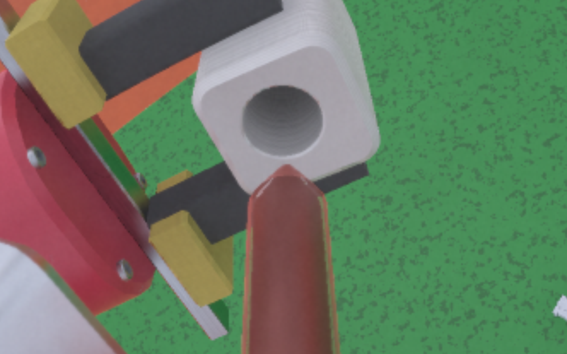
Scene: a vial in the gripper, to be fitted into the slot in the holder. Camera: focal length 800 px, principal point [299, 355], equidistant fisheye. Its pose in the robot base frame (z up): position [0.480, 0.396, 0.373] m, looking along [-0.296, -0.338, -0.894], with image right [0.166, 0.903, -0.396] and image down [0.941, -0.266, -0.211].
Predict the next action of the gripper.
Move the vial 4.7 mm towards the camera. Then slide it straight in.
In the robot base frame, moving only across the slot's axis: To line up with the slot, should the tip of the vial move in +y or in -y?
+y
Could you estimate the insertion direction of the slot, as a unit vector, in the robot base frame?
[-0.87, -0.08, -0.48]
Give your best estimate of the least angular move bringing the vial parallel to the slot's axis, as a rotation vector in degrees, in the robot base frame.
[0, 0, 0]
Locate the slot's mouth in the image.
[282, 122]
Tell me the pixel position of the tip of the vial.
[286, 172]
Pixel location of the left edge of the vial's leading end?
[277, 172]
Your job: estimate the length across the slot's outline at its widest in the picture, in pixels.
81 px
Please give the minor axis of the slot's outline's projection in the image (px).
70 px
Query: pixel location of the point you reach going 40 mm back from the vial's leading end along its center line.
[289, 313]
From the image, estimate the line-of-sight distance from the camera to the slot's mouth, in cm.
15.8 cm
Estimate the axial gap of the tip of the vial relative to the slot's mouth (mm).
10.9 mm
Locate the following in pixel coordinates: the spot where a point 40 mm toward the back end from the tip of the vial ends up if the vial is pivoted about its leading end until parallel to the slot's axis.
[289, 313]
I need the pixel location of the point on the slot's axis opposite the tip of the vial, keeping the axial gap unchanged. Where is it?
[283, 150]
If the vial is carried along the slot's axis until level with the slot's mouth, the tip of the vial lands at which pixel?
[286, 143]
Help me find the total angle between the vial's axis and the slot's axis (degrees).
0°
